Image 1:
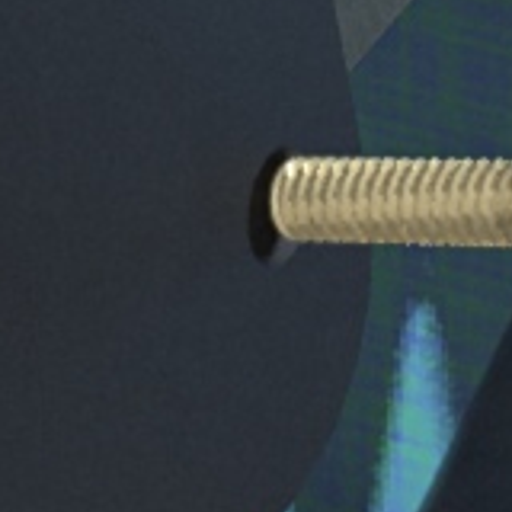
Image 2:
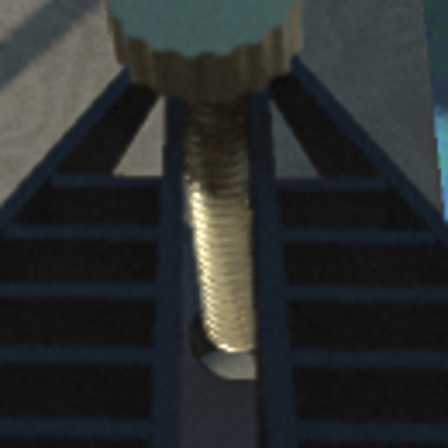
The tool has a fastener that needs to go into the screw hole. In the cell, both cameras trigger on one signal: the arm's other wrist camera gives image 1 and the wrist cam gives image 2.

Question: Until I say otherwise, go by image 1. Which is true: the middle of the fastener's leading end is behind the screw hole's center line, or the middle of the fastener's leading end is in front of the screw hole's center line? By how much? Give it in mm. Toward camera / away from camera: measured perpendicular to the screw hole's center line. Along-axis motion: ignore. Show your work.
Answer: Image 1: tip at [294, 198], screw hole at [279, 206]
Image 2: tip at [239, 323], screw hole at [238, 338]
Let g be the gap along the axis, d the offset away from image 1's camera, and s the offset downward in image 1
s ≈ -0.7 mm
In image 1 it looks 0.9 mm out along the axis: 0.88 g + 0.48 d = 0.9
In image 2 it looks -0.2 mm across the axis (right is positive): 0.51 d + 0.86 s = -0.2
Solving: g = 0.6 mm, d = 0.8 mm
So: Behind, 0.8 mm

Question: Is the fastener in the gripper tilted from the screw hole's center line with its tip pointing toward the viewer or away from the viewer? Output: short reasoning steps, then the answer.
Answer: Tip at [294, 198]
10 mm back along its center line: [415, 201]
If it were straight, that would be at [423, 215]
The difference has a component of 8.3 px toward the viewer
At about 6.21 px/mm, that's 8.3 / 6.21 = 1.3 mm
Its tail end leans asin(1.3 / 10) = 7° that way, so its tip points away from the viewer
So: Away

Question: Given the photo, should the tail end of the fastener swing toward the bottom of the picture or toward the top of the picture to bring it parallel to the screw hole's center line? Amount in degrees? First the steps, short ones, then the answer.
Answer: Tip at [294, 198]
10 mm back along its center line: [415, 201]
If it were straight, that would be at [423, 215]
The difference has a component of 13.4 px toward the top of the picture
At about 14.76 px/mm, that's 13.4 / 14.76 = 0.9 mm
Its tail end leans asin(0.9 / 10) = 5° that way, so its tip points toward the bottom of the picture
So: Down, 5°

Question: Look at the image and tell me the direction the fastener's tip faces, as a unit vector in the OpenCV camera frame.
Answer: [-0.90, 0.03, 0.43]

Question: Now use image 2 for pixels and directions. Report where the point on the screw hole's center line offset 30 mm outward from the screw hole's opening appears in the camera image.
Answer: [275, 91]

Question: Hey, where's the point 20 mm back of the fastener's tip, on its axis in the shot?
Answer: [223, 173]

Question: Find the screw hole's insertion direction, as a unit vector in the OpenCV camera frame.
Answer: [-0.08, 0.79, 0.61]

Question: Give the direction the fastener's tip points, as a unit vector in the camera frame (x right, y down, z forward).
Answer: [0.08, 0.76, 0.64]

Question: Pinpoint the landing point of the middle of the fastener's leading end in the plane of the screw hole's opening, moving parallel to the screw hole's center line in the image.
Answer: [238, 327]

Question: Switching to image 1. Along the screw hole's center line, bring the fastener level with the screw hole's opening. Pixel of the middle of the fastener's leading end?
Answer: [286, 197]
